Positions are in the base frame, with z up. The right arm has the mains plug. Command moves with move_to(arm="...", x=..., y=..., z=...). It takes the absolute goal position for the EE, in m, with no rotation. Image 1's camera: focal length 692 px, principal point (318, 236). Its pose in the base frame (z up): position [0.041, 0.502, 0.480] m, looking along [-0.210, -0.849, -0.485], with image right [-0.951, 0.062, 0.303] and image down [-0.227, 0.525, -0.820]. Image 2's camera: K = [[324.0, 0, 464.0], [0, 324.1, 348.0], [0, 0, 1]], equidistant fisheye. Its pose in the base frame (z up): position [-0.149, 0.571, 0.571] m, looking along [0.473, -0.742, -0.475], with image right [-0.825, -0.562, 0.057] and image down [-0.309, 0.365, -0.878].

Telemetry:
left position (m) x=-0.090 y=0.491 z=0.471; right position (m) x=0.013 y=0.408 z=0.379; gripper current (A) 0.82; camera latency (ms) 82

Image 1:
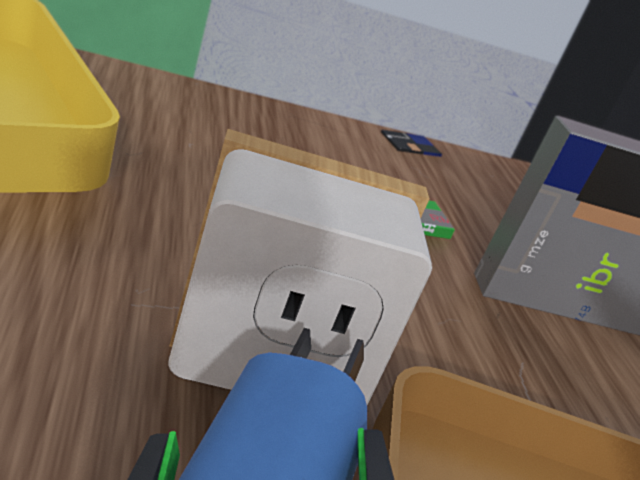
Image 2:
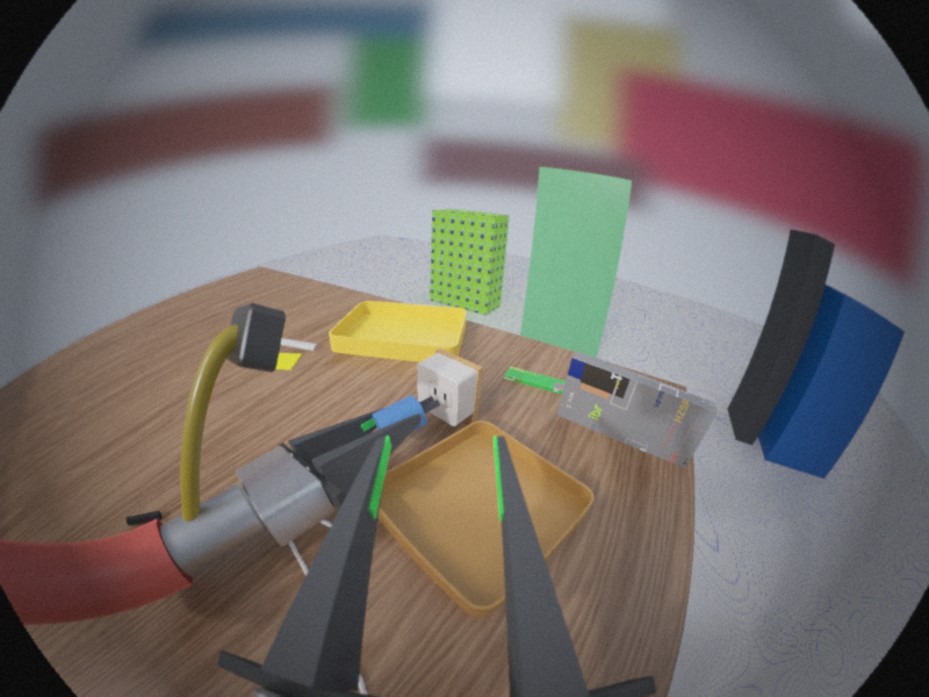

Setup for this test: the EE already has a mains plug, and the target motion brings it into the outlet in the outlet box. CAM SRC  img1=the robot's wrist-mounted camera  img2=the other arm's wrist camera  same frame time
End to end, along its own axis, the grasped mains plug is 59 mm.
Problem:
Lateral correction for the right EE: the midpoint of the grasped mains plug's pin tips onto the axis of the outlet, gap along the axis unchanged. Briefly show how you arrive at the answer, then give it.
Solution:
Now at x=0.013 y=0.408 z=0.379
Move by x=0.004 y=0.000 z=0.000
x: 0.013 + 0.004 = 0.017
y: 0.408 + 0.000 = 0.408
z: 0.379 + 0.000 = 0.379
=> move_to(arm="right", x=0.017, y=0.408, z=0.379)

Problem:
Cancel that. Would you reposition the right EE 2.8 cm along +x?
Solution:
move_to(arm="right", x=0.041, y=0.408, z=0.379)
